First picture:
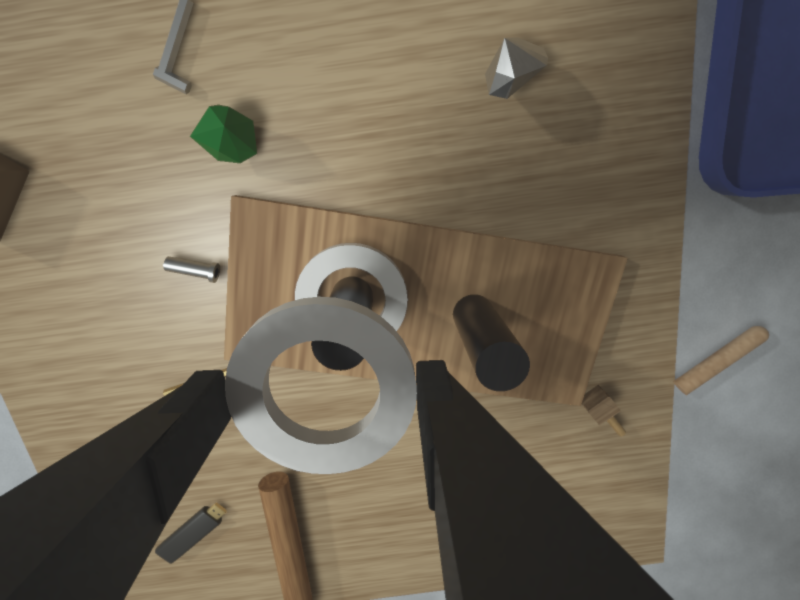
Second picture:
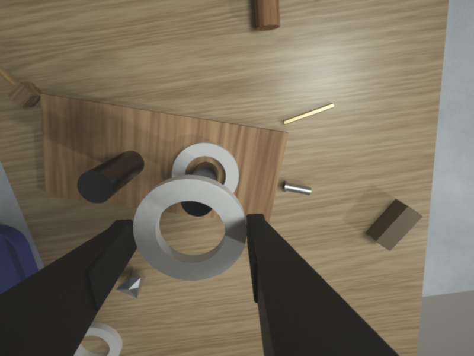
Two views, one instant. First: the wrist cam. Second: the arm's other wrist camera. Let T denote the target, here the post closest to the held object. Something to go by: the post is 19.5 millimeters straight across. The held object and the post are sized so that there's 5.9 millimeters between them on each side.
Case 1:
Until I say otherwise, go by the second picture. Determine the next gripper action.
It's lined up and straight, so guide it straight on.
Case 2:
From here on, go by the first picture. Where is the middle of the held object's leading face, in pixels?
[325, 382]
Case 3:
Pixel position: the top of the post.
[339, 345]
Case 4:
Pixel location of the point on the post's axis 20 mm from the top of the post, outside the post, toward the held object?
[332, 371]
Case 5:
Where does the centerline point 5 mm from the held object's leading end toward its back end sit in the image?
[322, 391]
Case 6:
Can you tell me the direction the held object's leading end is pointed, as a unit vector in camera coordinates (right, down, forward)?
[-0.03, -0.30, 0.95]
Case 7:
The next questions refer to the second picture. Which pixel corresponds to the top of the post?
[197, 201]
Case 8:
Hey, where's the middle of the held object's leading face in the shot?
[192, 226]
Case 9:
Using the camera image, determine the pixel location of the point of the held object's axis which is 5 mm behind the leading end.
[191, 231]
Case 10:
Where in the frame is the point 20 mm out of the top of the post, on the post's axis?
[192, 216]
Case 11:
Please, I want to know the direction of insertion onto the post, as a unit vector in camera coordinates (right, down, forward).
[-0.03, -0.29, 0.96]
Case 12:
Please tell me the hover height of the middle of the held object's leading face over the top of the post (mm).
29 mm
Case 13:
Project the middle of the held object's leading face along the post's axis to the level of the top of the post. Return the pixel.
[199, 202]
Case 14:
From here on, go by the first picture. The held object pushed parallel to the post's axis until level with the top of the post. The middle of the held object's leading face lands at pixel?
[336, 342]
